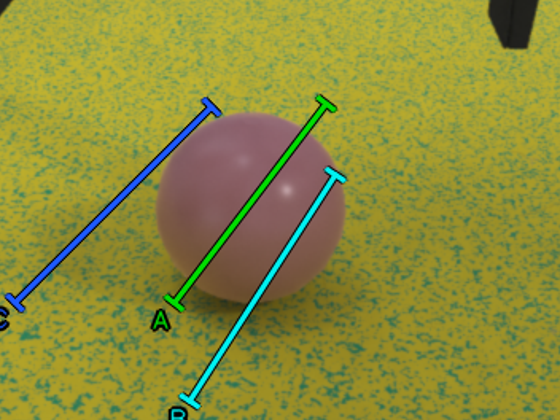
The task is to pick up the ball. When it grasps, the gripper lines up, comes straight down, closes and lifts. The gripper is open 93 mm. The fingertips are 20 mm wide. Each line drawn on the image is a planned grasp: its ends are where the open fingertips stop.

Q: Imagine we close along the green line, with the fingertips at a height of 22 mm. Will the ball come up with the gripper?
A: Yes.
